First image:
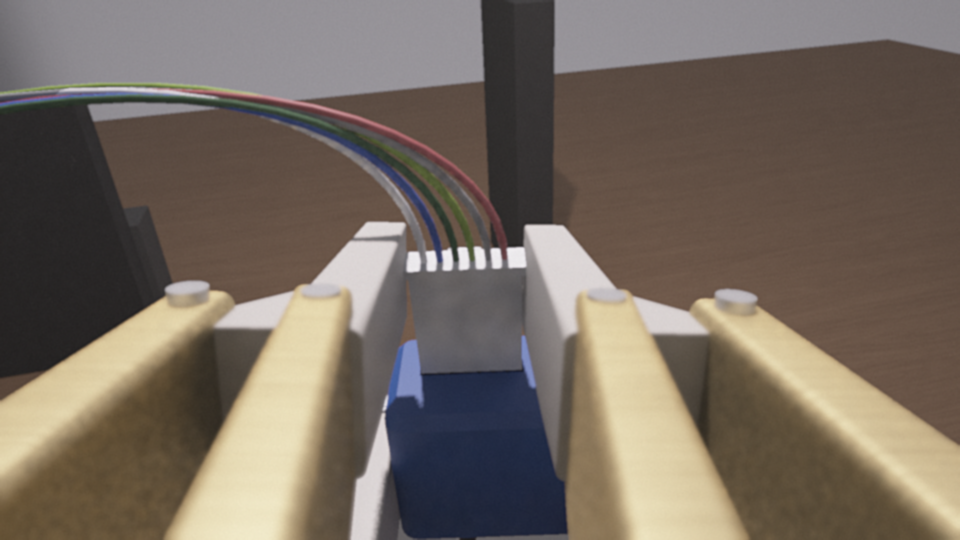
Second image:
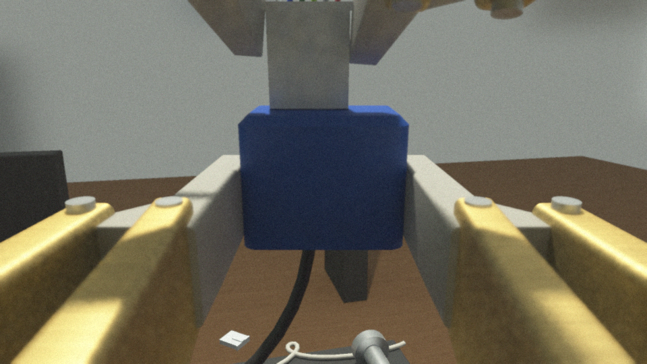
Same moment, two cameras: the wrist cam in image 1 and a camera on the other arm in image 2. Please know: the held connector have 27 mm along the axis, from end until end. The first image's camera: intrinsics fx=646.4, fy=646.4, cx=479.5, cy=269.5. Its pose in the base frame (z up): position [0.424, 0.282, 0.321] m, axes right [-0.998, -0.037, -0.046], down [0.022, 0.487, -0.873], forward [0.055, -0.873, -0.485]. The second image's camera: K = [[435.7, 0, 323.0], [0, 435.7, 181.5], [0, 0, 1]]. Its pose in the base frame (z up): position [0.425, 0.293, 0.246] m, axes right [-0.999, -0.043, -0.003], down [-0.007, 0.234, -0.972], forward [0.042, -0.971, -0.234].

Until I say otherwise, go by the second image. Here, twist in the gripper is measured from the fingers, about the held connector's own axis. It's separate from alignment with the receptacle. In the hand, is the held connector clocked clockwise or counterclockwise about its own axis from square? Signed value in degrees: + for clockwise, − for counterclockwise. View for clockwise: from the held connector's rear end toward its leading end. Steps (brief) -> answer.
Across its leading end, its midline runs from (270, 107) to (347, 107)
Square in the fingers, that would run from (270, 107) to (347, 107)
So it's rolled about 0°
Answer: 0
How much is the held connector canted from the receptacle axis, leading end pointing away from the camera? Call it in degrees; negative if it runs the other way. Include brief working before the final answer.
If it were straight, the held connector would be seen about 84° from end-on
It's seen about 79° from end-on
Its rear end leans 84 - 79 = 5° closer to the camera, so its leading end points farther from the camera
Answer: +5
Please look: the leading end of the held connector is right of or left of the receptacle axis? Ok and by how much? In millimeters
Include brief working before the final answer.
Leading end at (309, 107), receptacle at (309, 108)
Gap along the axis ≈ 0.3 mm
Pushed straight in, it lands at (309, 108)
Its miss has a component of 0.0 px right
Scale that way ≈ 3.66 px/mm
Offset = 0.0 / 3.66 = 0.0 mm
Answer: 0.0 mm
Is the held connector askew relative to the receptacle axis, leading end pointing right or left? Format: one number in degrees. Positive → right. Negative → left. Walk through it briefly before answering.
Leading end at (309, 107)
20 mm back along its center line: (308, 30)
If it were straight, that would be at (308, 30)
The difference has a component of 0.2 px left
At about 3.87 px/mm, that's 0.2 / 3.87 = 0.1 mm
Its rear end leans asin(0.1 / 20) = 0° that way
Answer: 0
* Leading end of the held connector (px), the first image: (471, 363)
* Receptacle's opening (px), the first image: (471, 364)
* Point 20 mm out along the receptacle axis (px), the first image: (466, 284)
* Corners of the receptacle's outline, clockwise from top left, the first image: (421, 357), (521, 353), (523, 371), (419, 375)
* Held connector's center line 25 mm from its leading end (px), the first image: (464, 267)
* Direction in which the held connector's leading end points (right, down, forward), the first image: [0.04, 0.80, 0.59]
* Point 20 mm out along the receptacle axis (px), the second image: (308, 31)
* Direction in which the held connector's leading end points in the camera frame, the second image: [0.00, 0.93, 0.36]
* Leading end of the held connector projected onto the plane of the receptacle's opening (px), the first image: (471, 364)
